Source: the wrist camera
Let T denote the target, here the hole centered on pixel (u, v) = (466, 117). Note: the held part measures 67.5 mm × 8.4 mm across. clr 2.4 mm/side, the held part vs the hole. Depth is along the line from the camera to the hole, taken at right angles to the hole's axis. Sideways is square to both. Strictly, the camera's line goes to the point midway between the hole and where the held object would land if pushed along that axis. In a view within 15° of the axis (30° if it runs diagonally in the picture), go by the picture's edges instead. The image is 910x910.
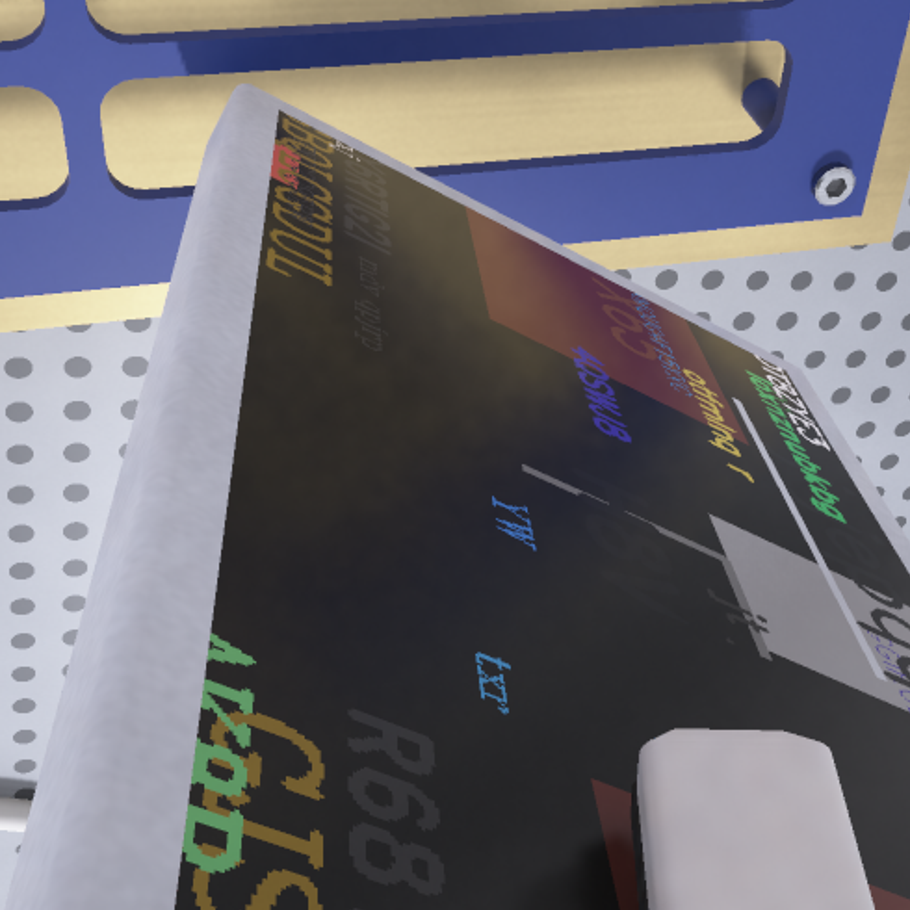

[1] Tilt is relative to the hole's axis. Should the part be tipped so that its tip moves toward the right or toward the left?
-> Its tip should move toward the left.

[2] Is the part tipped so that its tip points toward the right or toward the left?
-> Its tip points toward the right.

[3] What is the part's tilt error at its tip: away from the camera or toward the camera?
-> The tip is off by 15° away from the camera.

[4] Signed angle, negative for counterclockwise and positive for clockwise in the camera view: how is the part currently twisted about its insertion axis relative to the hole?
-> 29°

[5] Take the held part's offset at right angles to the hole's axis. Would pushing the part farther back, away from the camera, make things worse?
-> Yes

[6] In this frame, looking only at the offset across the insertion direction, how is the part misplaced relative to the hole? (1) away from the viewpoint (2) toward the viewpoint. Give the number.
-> 1
